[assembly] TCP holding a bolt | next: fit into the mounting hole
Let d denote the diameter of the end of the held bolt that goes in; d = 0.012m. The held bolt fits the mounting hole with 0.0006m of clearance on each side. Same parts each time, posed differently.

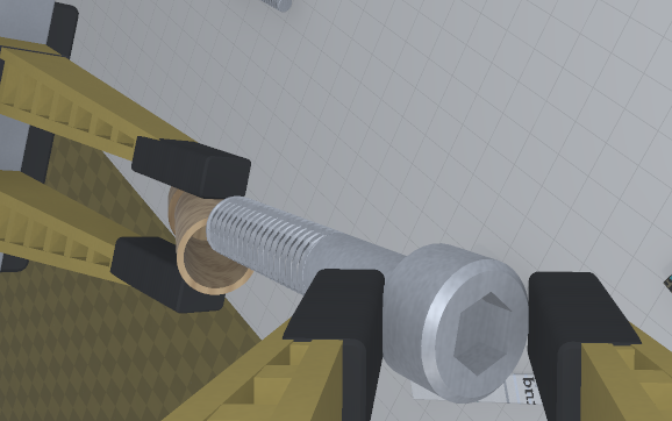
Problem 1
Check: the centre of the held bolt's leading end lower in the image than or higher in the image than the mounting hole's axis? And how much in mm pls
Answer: 6.8 mm higher

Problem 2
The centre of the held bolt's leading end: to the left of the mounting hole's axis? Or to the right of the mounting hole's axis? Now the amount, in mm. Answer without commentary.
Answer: 2.6 mm right

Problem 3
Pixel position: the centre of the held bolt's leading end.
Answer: (233, 225)

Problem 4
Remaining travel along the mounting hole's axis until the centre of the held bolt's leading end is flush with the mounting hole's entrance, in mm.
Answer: Unclear when looking along the axis: probably 0 to 18 mm. A look from the side would help.

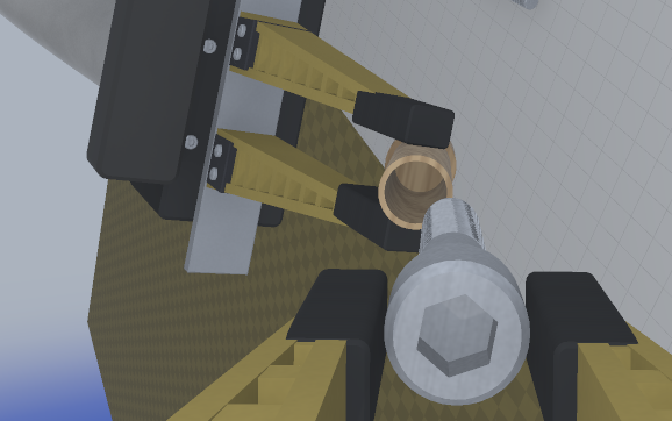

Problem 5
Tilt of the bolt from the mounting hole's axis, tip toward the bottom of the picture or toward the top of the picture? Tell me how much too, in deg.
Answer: 0.0 deg

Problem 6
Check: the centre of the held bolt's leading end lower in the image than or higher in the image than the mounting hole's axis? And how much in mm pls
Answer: 6.7 mm lower

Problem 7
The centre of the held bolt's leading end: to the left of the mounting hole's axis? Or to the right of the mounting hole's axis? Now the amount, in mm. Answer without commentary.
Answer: 7.4 mm right

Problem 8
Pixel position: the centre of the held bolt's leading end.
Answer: (450, 224)

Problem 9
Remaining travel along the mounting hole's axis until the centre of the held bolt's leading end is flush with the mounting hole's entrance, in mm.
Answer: Unclear when looking along the axis: probably 0 to 14 mm. A look from the side would help.

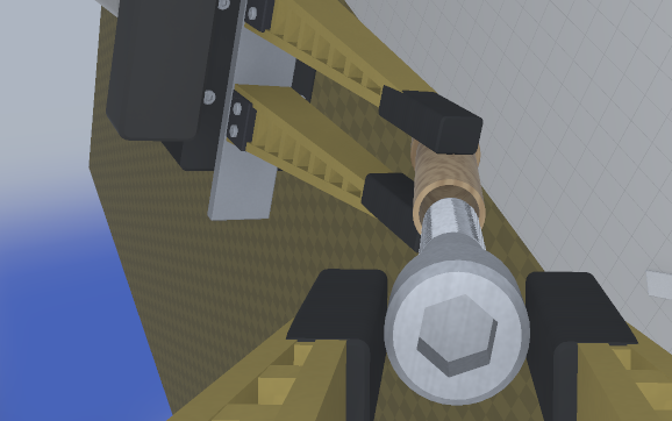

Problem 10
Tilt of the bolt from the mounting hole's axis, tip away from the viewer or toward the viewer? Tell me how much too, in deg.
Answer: 10.4 deg away

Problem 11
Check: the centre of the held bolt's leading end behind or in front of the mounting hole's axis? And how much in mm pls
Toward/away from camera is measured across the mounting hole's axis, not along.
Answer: 0.1 mm behind

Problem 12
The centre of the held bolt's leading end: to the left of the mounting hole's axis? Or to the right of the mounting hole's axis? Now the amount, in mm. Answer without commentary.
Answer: 0.2 mm right

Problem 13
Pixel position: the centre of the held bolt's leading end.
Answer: (450, 224)

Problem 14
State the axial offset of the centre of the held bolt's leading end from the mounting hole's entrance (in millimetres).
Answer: 6.0

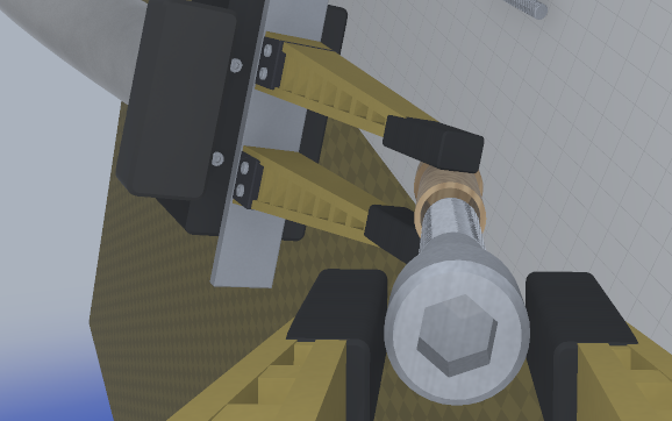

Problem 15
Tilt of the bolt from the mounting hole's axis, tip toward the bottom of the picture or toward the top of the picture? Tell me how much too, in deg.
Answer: 0.0 deg

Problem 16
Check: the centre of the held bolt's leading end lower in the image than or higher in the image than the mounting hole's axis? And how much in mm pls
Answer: 0.0 mm

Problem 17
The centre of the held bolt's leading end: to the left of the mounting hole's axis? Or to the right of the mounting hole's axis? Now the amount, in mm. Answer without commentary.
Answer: 0.0 mm

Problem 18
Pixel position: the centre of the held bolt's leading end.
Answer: (450, 224)

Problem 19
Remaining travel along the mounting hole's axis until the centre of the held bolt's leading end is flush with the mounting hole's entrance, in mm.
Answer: Unclear when looking along the axis: probably 1 to 21 mm. A look from the side would help.

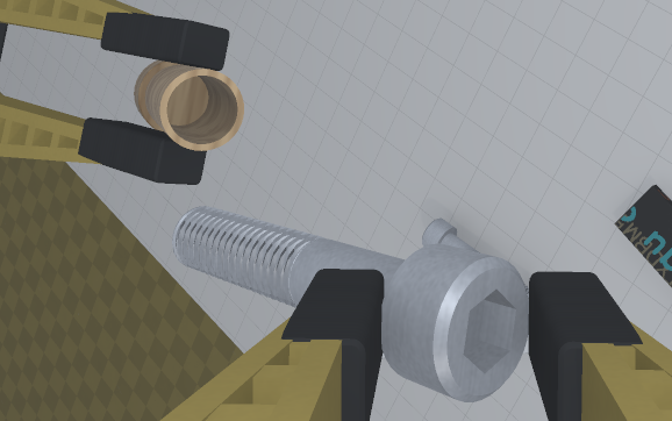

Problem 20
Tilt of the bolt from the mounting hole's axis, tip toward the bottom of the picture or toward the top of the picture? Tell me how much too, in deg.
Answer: 0.8 deg up

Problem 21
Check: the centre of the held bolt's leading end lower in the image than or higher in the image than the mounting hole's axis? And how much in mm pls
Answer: 23.5 mm lower

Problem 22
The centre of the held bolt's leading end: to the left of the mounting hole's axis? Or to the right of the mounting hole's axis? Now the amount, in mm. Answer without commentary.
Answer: 1.3 mm left

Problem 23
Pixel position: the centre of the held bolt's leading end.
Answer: (199, 236)

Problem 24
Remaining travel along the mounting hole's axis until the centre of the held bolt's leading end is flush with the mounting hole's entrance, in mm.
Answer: Unclear when looking along the axis: probably 0 to 16 mm. A look from the side would help.

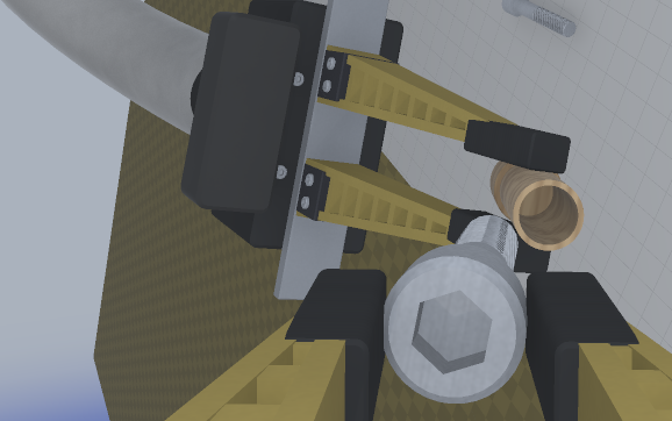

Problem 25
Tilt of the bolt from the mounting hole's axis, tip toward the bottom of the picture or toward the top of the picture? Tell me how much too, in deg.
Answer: 1.4 deg down

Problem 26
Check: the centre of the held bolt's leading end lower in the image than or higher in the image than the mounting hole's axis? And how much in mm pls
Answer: 4.1 mm lower

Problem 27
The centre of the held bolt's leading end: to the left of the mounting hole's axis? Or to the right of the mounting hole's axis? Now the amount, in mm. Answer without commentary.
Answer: 13.7 mm left

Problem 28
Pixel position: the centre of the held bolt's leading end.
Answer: (489, 242)

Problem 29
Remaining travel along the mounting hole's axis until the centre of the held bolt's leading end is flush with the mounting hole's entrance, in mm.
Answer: Unclear when looking along the axis: probably 5 to 25 mm. A look from the side would help.

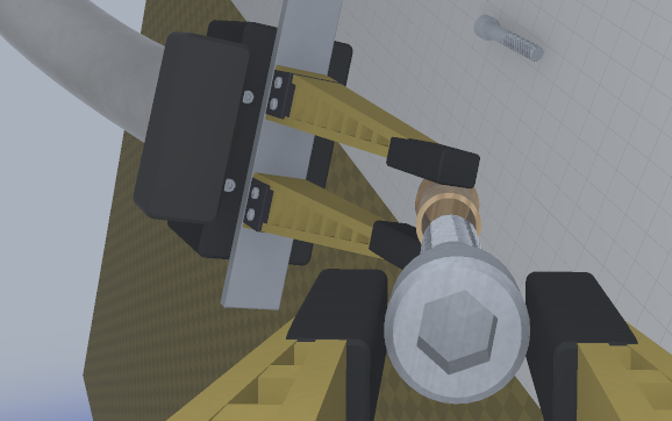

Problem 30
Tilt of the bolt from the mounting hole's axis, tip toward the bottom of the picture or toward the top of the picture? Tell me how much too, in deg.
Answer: 0.1 deg up

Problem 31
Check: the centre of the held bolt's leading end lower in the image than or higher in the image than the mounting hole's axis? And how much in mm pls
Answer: 0.1 mm higher

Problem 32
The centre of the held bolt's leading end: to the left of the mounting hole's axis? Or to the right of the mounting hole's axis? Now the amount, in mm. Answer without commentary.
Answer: 0.1 mm right

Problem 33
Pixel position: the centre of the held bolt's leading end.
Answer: (450, 242)

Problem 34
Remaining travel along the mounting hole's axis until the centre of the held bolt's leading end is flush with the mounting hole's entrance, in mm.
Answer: Unclear when looking along the axis: probably 19 to 41 mm. A look from the side would help.

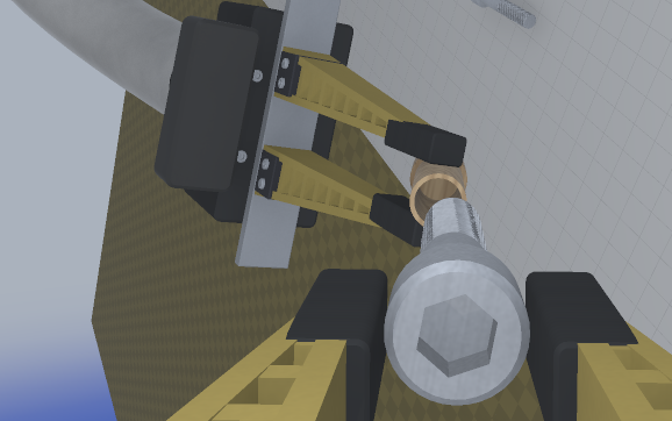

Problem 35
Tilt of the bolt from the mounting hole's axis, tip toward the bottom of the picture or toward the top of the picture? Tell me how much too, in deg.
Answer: 0.0 deg

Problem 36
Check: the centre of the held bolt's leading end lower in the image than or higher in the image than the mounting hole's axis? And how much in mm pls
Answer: 4.7 mm higher

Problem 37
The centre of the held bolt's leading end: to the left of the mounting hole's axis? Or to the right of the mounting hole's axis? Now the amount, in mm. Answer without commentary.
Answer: 3.1 mm right

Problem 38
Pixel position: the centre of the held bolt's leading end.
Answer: (452, 224)

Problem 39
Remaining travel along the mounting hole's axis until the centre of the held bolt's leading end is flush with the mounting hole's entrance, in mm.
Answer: Unclear when looking along the axis: probably 48 to 73 mm. A look from the side would help.
